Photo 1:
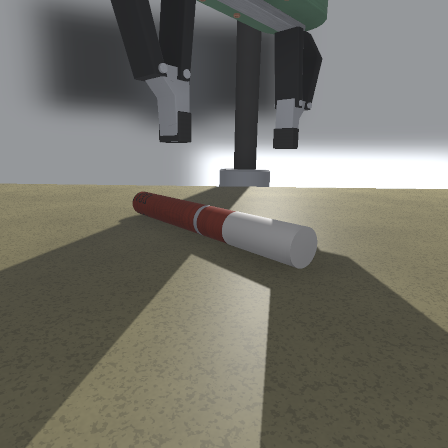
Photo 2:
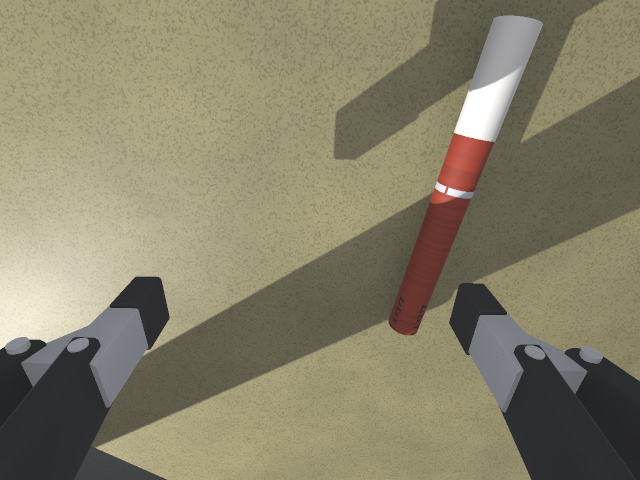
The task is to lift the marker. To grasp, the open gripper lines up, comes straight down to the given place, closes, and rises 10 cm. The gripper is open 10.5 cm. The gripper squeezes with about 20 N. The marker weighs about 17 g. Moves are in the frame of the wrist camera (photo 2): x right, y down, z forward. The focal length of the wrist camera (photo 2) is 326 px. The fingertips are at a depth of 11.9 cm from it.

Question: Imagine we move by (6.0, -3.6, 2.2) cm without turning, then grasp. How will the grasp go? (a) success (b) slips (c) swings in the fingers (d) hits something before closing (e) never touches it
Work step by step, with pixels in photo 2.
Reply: Open fingertips: (330, 204) and (571, 211)
Their height above the table: 1.4 cm
Way in: clear.
The fingers overlap it by 0.2 cm from their tips.
They meet a corner or a slope.
That's too steep for friction to hold.
Answer: b
